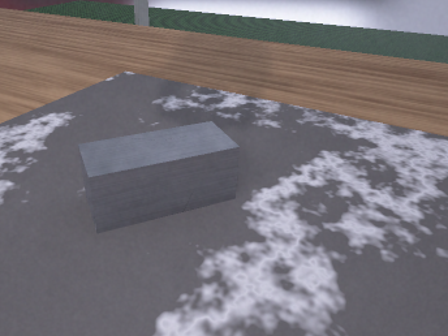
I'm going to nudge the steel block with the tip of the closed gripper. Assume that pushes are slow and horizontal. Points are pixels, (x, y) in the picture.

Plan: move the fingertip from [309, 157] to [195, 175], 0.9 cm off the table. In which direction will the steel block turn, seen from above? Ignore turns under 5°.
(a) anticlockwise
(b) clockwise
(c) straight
c
